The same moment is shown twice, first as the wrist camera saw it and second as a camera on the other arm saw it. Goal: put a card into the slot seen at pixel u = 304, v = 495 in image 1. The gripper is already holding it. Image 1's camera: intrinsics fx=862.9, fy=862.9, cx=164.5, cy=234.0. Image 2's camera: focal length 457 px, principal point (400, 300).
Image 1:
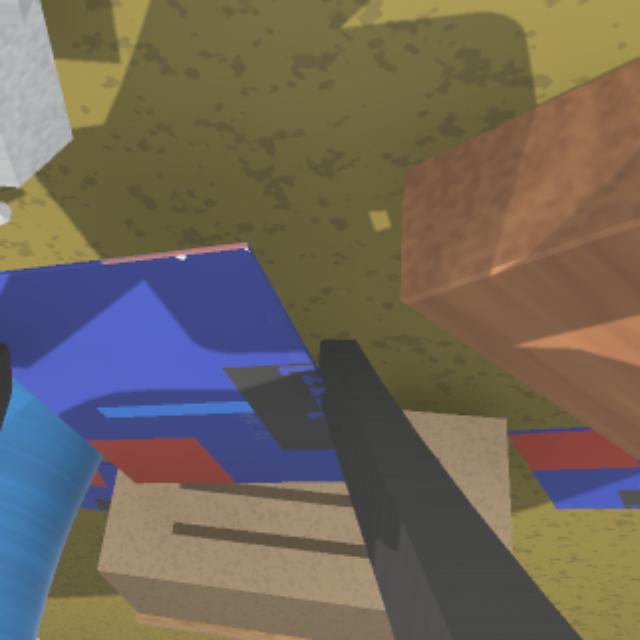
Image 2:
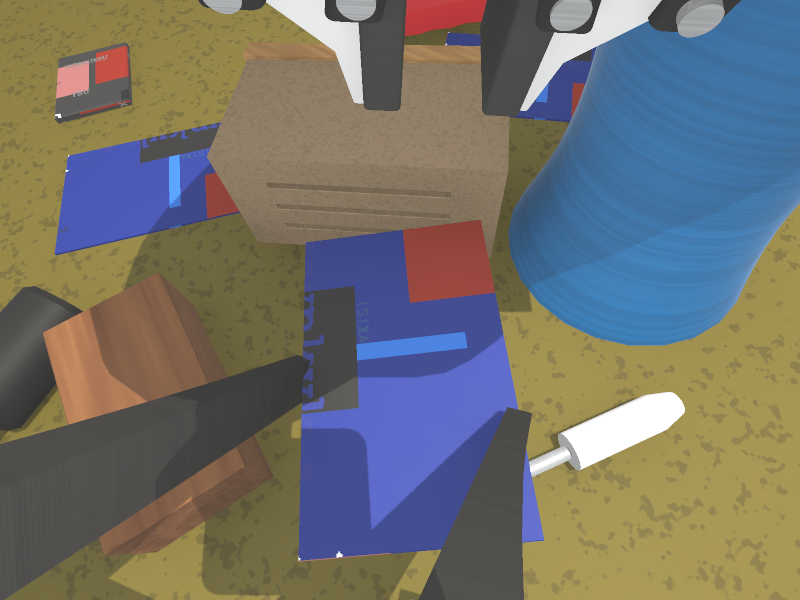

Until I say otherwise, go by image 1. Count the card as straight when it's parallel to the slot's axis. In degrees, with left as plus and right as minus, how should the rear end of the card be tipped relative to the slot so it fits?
-11°
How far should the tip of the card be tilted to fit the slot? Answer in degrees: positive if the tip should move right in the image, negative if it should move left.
-11°
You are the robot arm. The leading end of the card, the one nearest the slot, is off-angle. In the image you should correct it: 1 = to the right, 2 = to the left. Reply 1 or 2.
2
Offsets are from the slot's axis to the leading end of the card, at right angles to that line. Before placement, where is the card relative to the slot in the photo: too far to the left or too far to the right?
It's too far to the left.
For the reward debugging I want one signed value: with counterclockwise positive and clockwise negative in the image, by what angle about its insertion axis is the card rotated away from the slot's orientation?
3°
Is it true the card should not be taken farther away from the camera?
Yes
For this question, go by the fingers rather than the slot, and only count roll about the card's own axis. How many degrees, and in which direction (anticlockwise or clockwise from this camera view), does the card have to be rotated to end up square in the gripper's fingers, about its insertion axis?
8°, anticlockwise
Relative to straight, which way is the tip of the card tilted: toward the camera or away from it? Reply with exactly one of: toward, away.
toward
